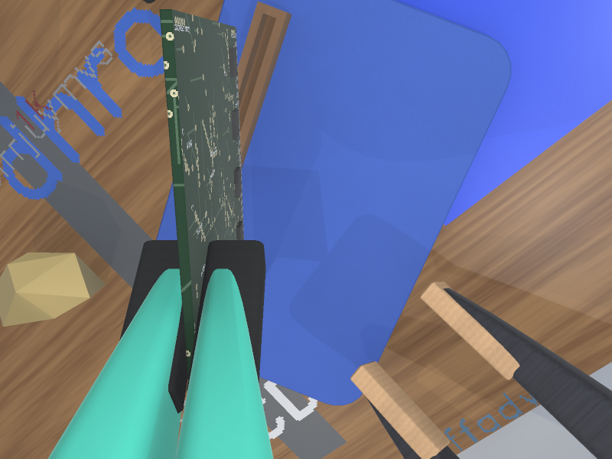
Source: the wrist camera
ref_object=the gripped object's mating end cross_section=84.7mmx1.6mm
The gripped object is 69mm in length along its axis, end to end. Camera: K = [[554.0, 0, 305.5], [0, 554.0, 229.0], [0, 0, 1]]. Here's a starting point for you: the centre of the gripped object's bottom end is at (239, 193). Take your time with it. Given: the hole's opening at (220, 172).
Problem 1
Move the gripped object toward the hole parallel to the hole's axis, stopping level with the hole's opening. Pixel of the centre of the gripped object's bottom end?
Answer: (244, 189)
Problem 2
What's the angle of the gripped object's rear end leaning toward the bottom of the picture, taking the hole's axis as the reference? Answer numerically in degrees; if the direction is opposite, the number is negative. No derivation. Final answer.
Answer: +1
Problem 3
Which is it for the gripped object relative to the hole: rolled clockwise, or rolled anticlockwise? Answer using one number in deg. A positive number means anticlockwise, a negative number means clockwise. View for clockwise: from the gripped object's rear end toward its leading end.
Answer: +20
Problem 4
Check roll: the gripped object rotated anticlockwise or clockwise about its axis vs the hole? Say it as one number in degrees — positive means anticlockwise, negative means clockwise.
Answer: +20
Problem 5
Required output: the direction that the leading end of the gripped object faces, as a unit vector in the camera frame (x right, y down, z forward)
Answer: [0.00, -0.31, 0.95]
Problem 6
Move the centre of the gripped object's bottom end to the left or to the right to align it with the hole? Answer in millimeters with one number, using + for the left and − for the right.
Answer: +7
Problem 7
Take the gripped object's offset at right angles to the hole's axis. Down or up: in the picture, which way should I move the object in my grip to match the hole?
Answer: up
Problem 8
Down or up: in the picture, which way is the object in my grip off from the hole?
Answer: down
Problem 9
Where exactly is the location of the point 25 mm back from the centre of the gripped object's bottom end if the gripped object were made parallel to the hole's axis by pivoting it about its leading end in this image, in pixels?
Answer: (211, 219)
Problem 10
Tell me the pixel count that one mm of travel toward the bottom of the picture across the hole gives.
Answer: 3.5
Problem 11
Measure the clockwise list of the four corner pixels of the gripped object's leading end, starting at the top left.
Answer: (230, 35), (236, 35), (247, 327), (241, 327)
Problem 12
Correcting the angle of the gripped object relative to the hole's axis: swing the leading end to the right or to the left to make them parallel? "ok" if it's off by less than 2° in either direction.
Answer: right
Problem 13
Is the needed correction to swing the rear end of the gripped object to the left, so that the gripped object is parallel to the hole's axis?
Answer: yes
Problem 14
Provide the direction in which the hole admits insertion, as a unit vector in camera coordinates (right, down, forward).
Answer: [0.14, -0.30, 0.94]
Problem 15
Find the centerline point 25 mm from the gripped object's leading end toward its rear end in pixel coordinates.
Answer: (226, 221)
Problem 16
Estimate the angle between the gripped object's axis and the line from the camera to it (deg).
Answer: 16
